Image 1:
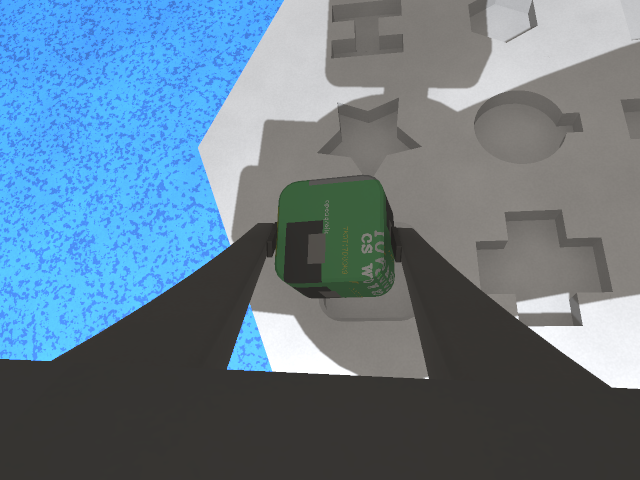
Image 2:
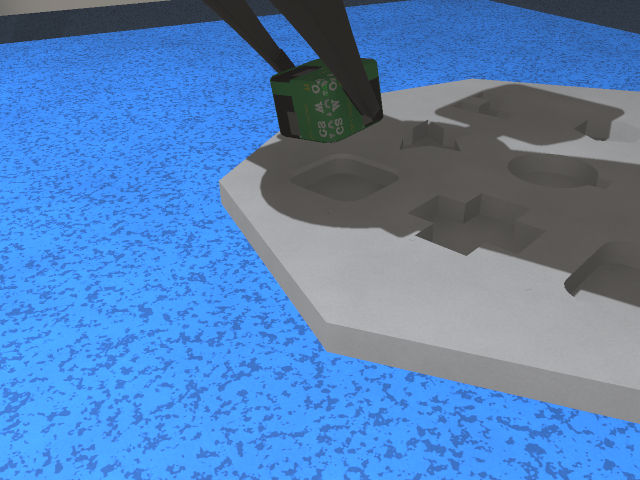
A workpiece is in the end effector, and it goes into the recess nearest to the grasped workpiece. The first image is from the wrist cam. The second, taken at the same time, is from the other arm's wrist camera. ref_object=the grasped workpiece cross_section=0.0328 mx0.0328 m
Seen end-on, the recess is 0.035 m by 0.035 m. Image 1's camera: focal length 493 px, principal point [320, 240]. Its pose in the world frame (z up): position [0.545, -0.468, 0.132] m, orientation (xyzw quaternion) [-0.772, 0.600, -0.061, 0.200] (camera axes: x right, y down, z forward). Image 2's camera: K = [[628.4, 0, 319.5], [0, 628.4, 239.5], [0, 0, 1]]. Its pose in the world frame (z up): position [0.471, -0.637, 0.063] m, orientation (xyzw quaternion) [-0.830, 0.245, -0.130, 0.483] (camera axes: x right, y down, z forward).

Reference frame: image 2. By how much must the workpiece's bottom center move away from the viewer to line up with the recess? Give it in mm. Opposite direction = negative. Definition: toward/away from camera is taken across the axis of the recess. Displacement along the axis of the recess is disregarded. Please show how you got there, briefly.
Image 2: bottom at [332, 126], recess at [344, 175]
Image 1: bottom at [345, 250], recess at [370, 270]
Let g be the gap along the axis, d the offset away from image 2's camera, and s the offset to the right in image 2
s ≈ -4.9 mm
In image 2 it looks 19.2 mm out along the axis: 0.91 g + 0.41 d = 19.2
In image 1 it looks 7.8 mm out along the axis: 0.33 g + 0.78 d + 0.53 s = 7.8
Solving: g = 18.6 mm, d = 5.4 mm
Final answer: -5.4

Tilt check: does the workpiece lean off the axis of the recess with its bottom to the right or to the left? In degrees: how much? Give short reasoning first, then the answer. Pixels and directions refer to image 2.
Bottom at [332, 126]
20 mm back along its center line: [323, 76]
If it were straight, that would be at [331, 76]
The difference has a component of 7.5 px to the left
At about 2.63 px/mm, that's 7.5 / 2.63 = 2.9 mm
Its top leans asin(2.9 / 20) = 8° that way, so its bottom points to the right
Final answer: 8° right

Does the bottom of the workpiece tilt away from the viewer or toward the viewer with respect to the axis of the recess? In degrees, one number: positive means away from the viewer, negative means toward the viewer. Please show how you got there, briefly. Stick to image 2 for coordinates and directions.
If it were straight, the workpiece would be seen about 70° from end-on
It's seen about 73° from end-on
Its top leans 73 - 70 = 3° away from the viewer, so its bottom points toward the viewer
Final answer: -3

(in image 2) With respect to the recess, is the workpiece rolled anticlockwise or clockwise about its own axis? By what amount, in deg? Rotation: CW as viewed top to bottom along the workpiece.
1° clockwise

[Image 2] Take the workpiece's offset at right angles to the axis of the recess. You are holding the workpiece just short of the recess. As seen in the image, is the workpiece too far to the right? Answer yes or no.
No
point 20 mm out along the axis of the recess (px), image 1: [367, 250]
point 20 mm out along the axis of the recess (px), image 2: [344, 127]
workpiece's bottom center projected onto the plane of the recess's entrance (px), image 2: [332, 170]
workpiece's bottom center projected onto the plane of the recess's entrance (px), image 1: [350, 268]

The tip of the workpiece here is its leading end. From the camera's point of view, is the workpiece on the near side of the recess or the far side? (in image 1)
The far side.

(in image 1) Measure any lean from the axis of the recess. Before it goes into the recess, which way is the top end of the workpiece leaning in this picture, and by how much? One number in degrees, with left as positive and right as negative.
8°

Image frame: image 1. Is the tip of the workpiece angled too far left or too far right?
Too far right
